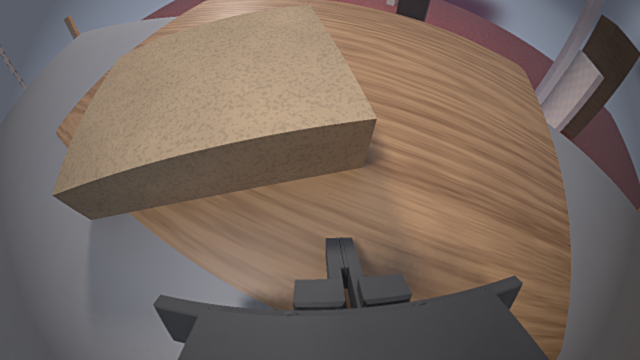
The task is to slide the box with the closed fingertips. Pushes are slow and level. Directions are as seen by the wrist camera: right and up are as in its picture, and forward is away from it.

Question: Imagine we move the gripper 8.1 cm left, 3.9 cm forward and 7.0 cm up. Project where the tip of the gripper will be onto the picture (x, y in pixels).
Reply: [213, 122]

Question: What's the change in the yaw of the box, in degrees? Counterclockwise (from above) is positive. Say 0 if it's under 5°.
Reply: 0

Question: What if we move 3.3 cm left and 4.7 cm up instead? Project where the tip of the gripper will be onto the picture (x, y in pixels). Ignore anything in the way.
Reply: [266, 146]
